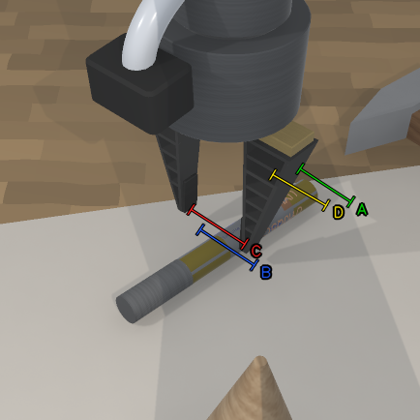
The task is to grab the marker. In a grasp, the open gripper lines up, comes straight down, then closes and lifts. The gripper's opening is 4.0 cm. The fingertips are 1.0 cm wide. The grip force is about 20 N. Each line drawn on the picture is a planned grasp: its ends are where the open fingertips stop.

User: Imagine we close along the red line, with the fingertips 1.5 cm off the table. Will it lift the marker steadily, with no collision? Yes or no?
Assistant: No
